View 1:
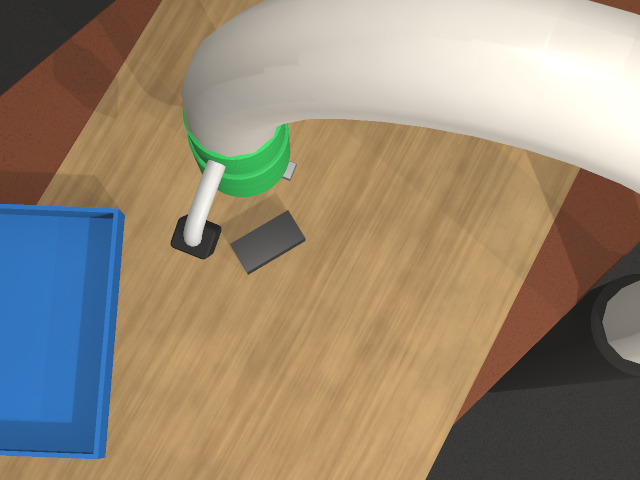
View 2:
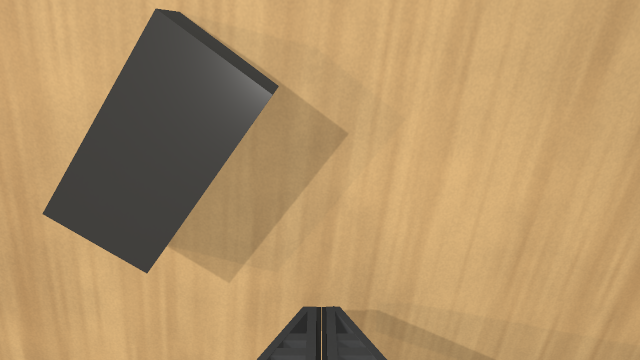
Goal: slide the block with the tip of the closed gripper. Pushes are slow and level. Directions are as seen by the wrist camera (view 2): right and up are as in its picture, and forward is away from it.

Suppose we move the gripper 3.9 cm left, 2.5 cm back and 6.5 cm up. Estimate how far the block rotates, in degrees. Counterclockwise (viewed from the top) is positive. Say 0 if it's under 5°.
40

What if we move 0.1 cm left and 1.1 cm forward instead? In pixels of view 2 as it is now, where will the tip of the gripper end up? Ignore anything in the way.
[316, 310]

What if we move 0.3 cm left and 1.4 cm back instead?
[310, 341]
